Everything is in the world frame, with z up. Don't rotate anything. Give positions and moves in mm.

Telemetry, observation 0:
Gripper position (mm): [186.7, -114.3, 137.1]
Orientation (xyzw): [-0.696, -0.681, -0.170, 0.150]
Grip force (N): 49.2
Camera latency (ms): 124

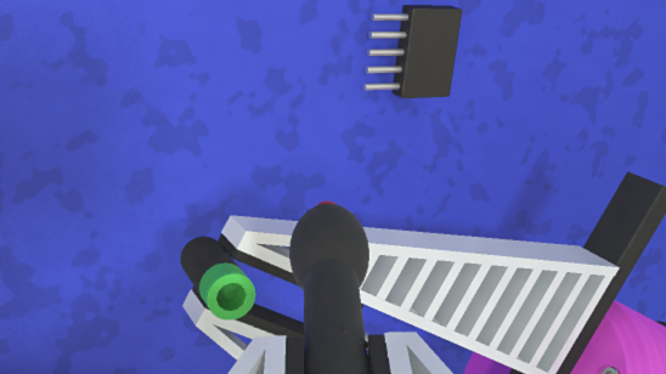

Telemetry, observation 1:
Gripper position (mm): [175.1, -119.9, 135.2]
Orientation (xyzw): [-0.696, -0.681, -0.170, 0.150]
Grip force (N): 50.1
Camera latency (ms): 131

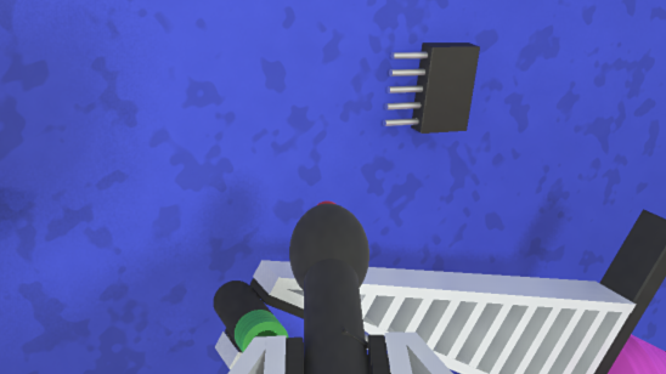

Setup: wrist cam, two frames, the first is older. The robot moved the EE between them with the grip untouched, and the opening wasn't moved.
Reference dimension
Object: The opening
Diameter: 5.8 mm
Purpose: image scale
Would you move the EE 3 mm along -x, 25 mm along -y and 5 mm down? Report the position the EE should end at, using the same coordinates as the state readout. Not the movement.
[172.1, -144.9, 130.2]
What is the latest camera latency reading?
131 ms
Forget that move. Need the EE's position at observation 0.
[186.7, -114.3, 137.1]
